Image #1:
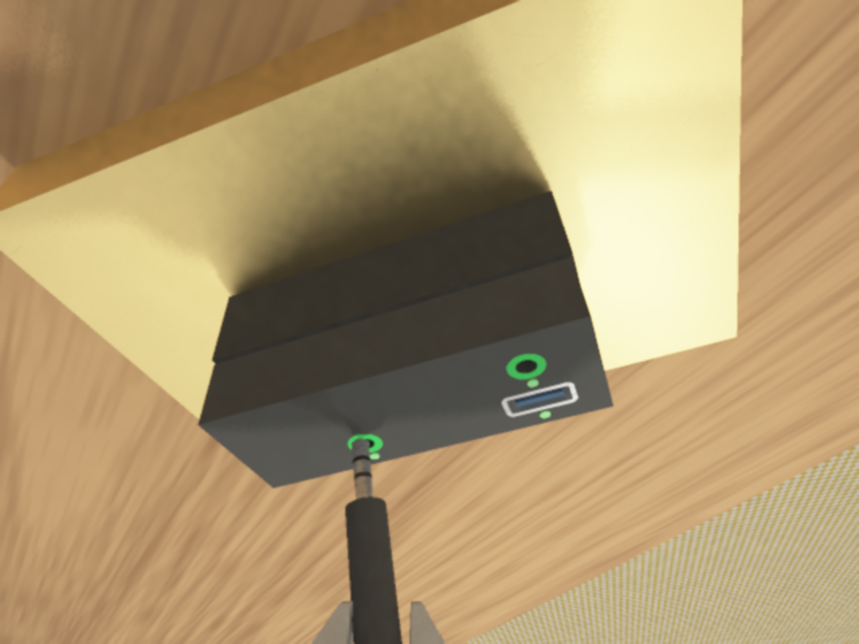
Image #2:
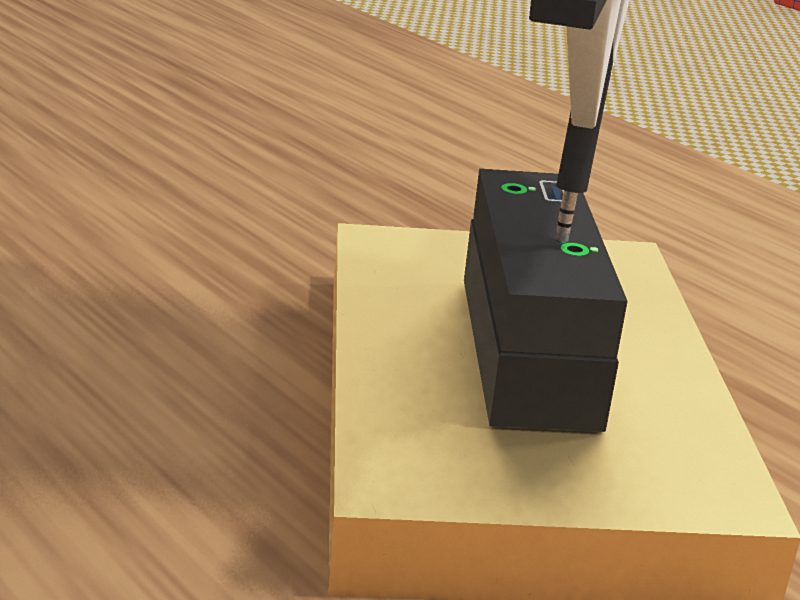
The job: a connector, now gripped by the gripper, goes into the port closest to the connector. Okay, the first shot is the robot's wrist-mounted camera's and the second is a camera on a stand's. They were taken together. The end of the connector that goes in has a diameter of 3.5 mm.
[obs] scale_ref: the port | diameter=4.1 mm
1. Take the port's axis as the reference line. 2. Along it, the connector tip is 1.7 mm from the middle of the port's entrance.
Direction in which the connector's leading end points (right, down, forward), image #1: [-0.16, -0.73, 0.67]
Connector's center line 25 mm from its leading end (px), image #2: [580, 144]
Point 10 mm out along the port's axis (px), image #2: [580, 212]
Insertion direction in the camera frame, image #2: [-0.08, 0.88, 0.46]
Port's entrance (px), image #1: [365, 443]
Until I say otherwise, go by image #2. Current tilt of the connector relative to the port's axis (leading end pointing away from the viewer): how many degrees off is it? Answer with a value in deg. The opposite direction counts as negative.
-6
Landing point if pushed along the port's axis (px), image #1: [360, 433]
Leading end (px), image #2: [560, 241]
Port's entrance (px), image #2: [574, 249]
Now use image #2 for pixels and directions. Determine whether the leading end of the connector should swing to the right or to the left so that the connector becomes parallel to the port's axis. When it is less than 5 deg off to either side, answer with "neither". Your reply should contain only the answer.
neither
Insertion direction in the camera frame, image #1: [-0.05, -0.72, 0.69]
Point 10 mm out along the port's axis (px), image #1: [363, 487]
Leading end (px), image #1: [359, 441]
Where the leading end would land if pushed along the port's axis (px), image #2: [559, 247]
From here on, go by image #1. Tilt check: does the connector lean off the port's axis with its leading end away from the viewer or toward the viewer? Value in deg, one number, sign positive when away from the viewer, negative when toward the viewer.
-1
